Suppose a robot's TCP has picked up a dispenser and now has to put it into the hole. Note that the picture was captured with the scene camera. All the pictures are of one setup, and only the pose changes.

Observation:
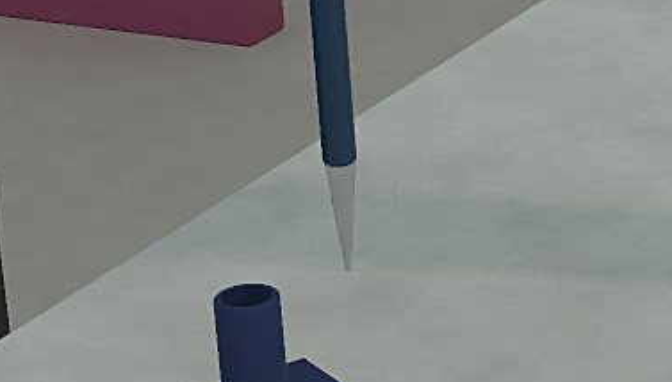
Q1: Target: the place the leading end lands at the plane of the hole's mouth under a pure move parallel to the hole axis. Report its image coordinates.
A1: (350, 296)
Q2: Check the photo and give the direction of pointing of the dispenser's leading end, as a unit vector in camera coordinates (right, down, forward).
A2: [0.04, 0.95, 0.30]

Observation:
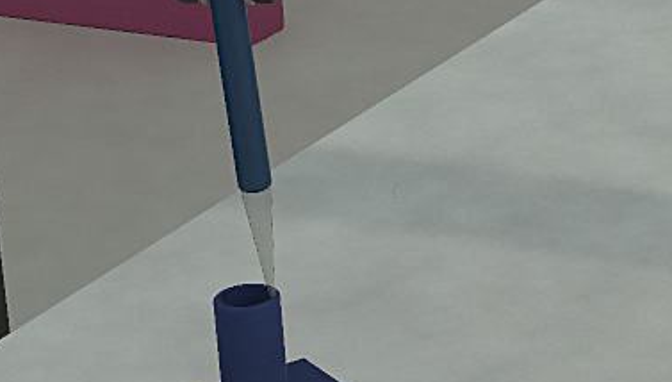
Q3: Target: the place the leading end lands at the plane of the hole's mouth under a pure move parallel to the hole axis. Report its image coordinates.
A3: (272, 295)
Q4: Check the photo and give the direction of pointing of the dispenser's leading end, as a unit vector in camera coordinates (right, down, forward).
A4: [0.10, 0.95, 0.29]

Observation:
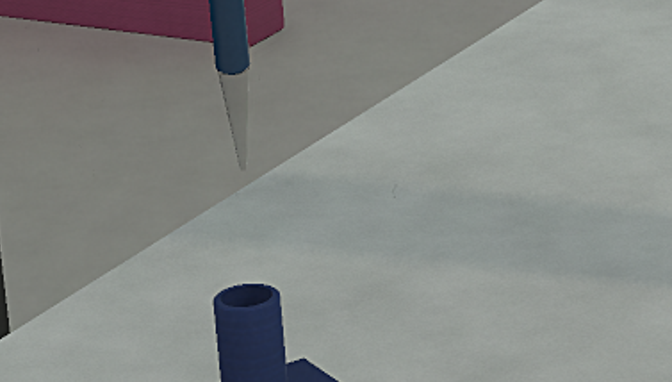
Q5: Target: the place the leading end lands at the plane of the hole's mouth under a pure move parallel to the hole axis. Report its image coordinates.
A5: (253, 279)
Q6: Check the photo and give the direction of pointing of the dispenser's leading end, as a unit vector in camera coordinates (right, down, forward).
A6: [0.02, 0.89, 0.46]
